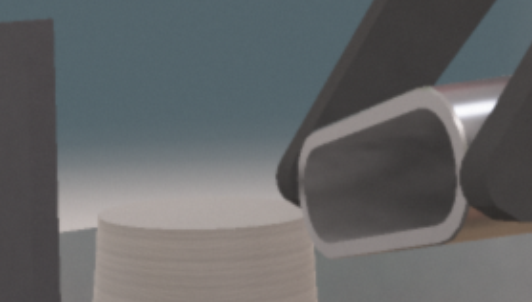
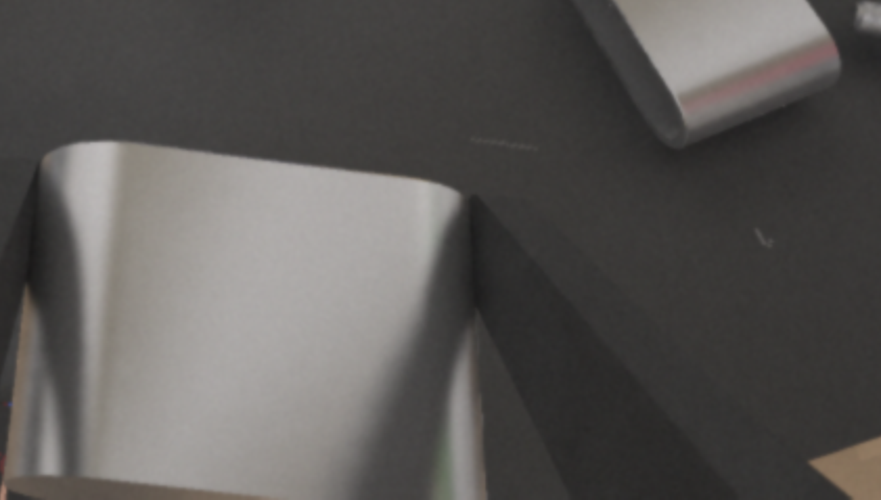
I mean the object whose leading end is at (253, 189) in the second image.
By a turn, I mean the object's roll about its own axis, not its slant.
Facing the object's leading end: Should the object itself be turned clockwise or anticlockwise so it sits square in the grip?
clockwise

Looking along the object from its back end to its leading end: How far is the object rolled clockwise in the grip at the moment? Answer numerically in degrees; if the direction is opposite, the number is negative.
7

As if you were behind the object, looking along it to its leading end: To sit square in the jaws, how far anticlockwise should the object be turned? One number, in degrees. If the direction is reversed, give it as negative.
7

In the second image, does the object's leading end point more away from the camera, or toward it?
away

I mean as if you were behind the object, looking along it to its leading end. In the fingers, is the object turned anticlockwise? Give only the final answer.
no
